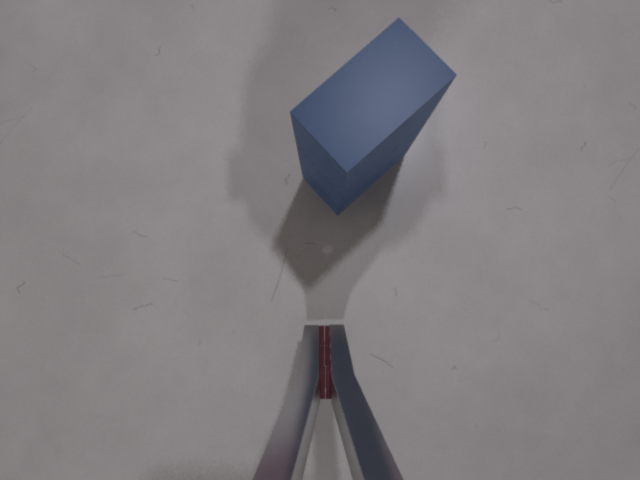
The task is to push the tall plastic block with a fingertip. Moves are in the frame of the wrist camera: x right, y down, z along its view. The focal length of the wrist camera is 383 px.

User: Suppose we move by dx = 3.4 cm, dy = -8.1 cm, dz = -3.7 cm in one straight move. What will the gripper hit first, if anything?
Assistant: The tall plastic block

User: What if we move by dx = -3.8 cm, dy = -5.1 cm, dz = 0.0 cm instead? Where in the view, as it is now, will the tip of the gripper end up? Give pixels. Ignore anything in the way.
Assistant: [229, 209]

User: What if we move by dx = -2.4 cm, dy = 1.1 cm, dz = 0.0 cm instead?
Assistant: [264, 365]
